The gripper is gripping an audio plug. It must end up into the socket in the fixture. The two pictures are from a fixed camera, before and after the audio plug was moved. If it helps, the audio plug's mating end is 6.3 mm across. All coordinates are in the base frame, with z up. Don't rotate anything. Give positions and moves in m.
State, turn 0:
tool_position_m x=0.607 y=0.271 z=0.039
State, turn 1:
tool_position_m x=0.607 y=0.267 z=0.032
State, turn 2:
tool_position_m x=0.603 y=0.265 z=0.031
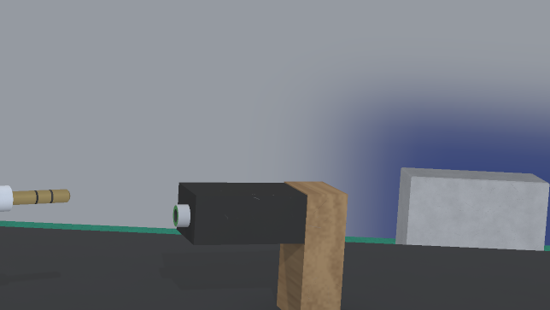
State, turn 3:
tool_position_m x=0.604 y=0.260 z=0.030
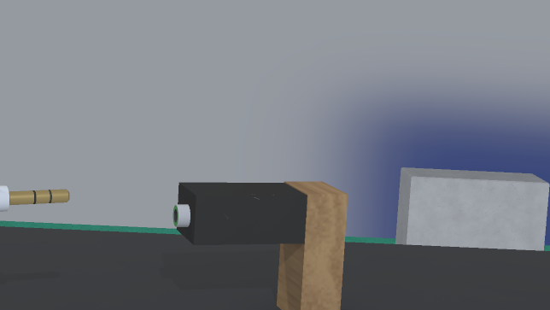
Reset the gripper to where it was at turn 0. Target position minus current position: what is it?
x=0.003 y=0.011 z=0.009
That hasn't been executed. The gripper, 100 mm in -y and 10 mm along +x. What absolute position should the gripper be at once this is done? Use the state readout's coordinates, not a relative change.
x=0.614 y=0.160 z=0.030
